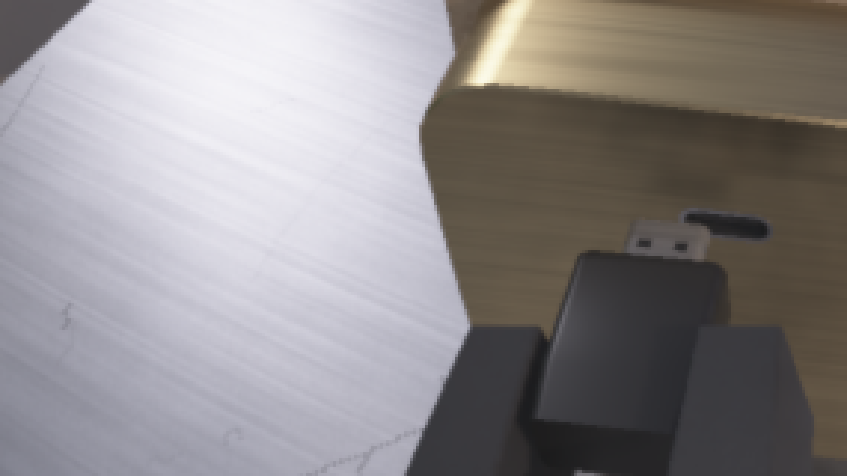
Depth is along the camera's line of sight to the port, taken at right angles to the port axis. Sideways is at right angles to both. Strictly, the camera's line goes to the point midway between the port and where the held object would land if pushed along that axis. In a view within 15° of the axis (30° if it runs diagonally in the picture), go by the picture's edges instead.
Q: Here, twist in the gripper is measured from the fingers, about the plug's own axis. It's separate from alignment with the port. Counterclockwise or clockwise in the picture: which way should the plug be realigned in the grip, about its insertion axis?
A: counterclockwise
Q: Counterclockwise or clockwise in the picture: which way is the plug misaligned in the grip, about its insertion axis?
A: clockwise
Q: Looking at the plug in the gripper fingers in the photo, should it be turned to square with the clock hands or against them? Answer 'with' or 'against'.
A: against
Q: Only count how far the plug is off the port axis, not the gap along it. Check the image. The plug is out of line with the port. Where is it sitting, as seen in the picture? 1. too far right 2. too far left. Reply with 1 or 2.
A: 2
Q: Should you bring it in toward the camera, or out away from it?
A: Out away from it
